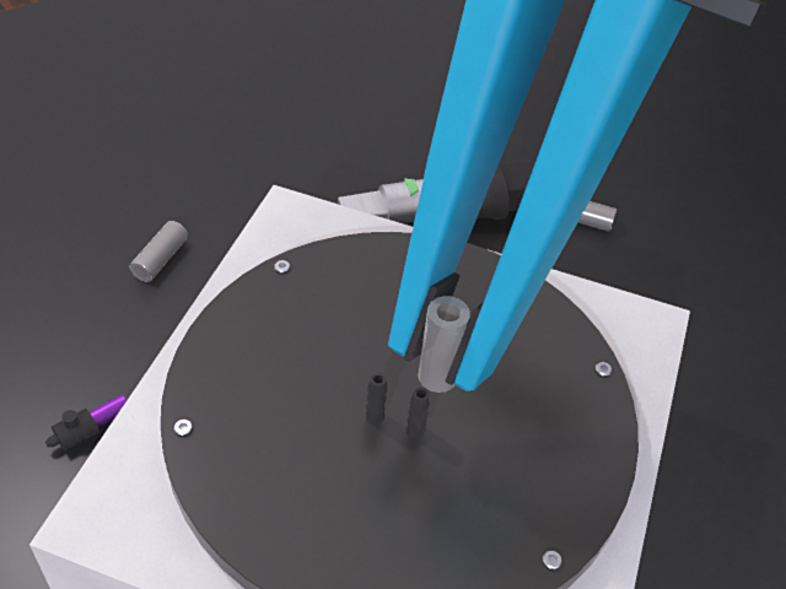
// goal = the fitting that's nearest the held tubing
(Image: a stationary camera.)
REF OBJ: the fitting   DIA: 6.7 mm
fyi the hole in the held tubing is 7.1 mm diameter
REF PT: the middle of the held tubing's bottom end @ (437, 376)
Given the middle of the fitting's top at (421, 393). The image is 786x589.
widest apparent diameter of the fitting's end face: 16 px
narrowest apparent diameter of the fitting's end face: 13 px
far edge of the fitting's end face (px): (422, 387)
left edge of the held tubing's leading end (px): (418, 373)
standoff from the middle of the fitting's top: 10.6 mm
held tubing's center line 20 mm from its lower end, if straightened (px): (444, 336)
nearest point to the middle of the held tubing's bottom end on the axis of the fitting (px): (424, 374)
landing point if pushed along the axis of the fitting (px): (434, 396)
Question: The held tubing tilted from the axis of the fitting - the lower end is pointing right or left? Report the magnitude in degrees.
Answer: 0°
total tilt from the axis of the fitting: 0°
